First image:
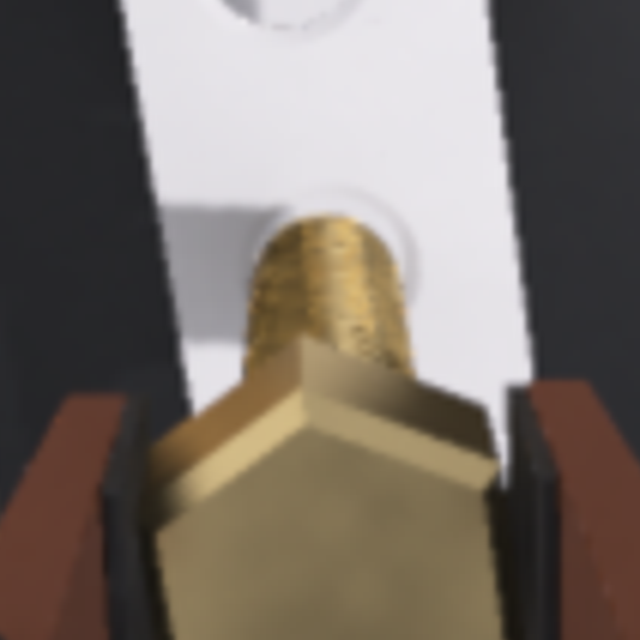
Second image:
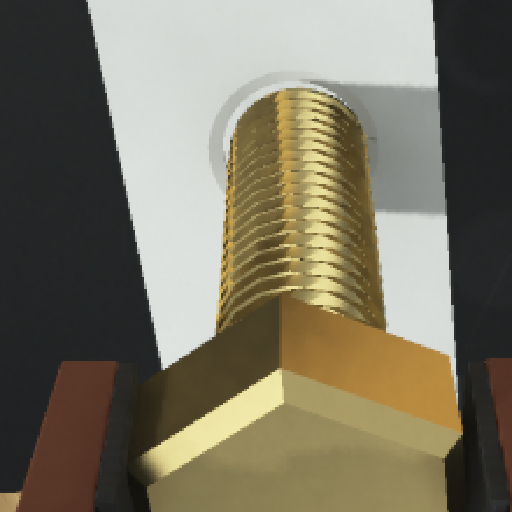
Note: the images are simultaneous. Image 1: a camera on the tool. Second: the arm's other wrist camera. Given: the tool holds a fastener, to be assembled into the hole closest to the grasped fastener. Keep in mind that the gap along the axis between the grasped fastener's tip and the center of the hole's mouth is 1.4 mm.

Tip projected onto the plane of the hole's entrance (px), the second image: (298, 145)
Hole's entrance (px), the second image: (293, 151)
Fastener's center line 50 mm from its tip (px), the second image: (300, 336)
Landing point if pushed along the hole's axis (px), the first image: (325, 278)
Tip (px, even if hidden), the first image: (325, 281)
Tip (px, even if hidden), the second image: (298, 150)
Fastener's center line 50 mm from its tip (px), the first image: (328, 429)
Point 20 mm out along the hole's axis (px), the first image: (332, 322)
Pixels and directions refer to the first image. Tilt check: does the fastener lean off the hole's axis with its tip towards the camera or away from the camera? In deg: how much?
0°
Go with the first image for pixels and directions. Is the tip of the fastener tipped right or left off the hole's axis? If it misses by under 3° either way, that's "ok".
ok
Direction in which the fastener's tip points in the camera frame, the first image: [0.00, -0.22, 0.98]
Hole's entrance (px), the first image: (329, 271)
